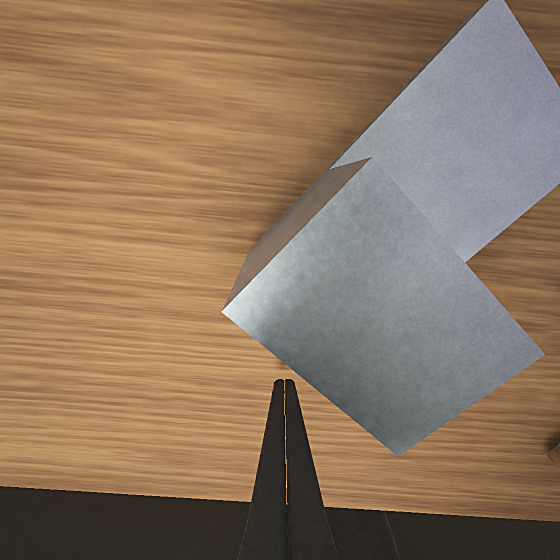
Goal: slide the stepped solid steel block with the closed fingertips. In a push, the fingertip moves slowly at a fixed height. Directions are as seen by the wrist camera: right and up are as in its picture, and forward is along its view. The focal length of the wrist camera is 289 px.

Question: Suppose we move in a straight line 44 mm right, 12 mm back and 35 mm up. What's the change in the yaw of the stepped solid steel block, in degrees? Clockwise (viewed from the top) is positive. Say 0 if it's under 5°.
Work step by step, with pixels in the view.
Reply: The push goes from (284, 382) to (390, 307).
In the view, it goes mostly right.
The center of mass is at (381, 252). Projected to the push's height, it's at (366, 242).
The push's line passes below the center of mass.
Pushing right, below the center of mass, turns it counterclockwise.
Answer: -29
